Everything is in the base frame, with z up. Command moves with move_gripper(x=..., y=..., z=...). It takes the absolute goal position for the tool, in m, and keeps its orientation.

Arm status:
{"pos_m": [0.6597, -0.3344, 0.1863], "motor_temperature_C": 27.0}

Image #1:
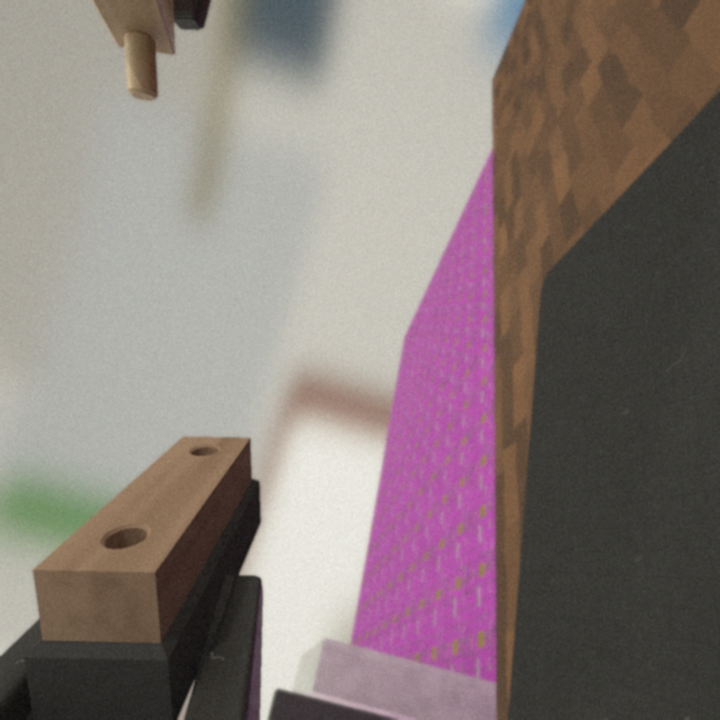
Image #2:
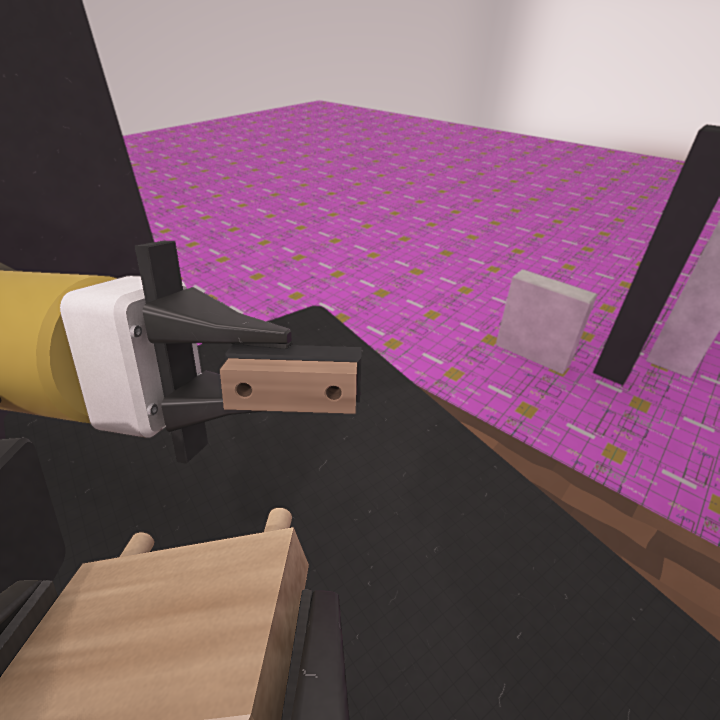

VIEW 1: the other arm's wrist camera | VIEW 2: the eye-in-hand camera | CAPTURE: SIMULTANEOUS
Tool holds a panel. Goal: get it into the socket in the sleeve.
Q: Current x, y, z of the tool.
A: [0.6597, -0.3344, 0.1863]

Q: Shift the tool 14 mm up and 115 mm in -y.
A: move_gripper(x=0.6597, y=-0.4494, z=0.2003)
